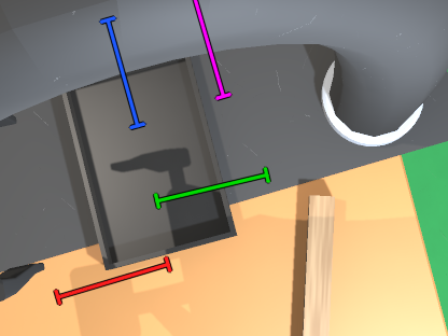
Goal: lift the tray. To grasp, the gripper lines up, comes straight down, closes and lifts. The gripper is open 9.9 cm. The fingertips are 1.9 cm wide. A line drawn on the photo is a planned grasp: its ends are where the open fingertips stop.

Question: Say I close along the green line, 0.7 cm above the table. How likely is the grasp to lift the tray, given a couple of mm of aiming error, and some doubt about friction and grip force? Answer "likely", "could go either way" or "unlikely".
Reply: likely
